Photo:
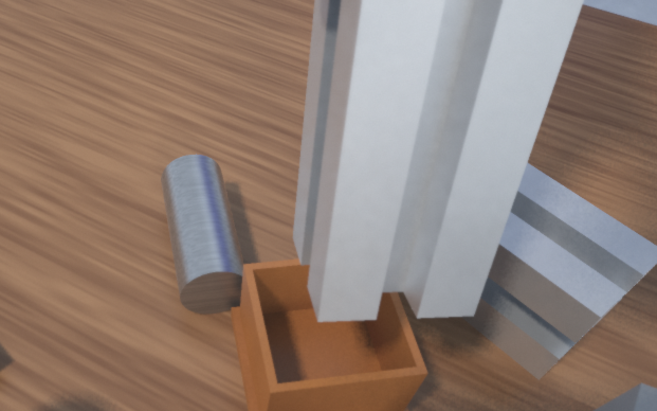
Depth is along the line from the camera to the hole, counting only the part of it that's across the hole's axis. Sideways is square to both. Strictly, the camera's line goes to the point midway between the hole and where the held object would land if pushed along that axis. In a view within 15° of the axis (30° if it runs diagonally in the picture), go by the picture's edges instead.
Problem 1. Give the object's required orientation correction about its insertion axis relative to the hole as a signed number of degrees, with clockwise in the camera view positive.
-5°

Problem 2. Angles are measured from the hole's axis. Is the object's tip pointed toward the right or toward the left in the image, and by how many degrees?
Toward the right, 7°

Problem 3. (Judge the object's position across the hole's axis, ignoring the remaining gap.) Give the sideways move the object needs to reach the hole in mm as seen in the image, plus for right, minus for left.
-6.1 mm

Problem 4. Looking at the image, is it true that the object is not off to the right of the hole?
No

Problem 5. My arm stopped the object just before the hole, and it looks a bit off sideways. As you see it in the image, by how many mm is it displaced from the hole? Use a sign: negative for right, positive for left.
-6.1 mm

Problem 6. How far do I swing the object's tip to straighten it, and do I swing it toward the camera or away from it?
16°, away from the camera

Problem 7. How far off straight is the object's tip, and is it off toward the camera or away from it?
16°, toward the camera

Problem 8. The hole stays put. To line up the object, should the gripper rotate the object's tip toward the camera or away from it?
Rotate the tip 16° away from the camera.
